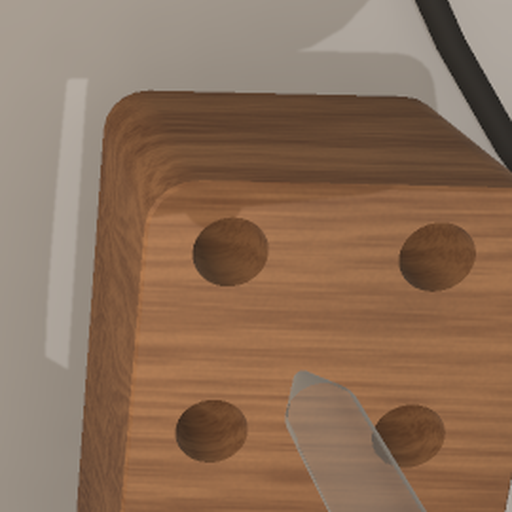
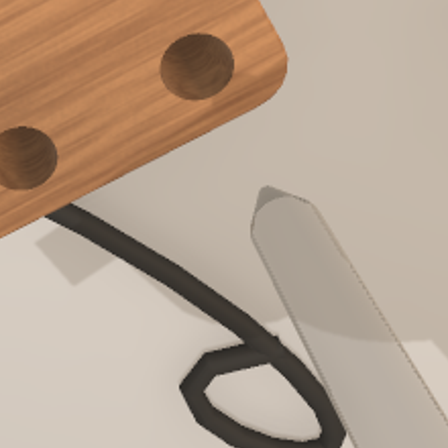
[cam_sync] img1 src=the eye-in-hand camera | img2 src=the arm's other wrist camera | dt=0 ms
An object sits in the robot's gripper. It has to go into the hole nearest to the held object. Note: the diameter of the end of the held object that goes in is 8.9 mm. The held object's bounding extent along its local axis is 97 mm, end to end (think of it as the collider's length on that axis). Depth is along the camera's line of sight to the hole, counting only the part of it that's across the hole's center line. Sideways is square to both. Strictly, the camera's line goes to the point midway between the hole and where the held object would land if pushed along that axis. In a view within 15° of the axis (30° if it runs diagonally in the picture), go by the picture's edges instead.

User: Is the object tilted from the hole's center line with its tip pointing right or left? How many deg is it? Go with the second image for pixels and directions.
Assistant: 0°

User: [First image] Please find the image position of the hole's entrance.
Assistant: (230, 252)

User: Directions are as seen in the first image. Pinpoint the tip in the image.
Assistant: (302, 378)

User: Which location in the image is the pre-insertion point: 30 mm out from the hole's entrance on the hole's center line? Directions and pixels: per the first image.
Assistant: (287, 354)

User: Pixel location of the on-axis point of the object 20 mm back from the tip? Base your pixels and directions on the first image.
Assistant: (358, 479)

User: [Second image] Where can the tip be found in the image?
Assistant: (267, 193)

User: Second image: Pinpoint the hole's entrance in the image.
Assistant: (197, 67)

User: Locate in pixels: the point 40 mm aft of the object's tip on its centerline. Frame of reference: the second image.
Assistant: (392, 419)

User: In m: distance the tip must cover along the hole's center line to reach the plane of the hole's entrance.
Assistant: 0.0361 m

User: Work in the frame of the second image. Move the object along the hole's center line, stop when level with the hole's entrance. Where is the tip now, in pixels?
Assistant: (197, 68)

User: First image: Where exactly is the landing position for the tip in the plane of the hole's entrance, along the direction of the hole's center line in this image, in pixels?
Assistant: (231, 250)
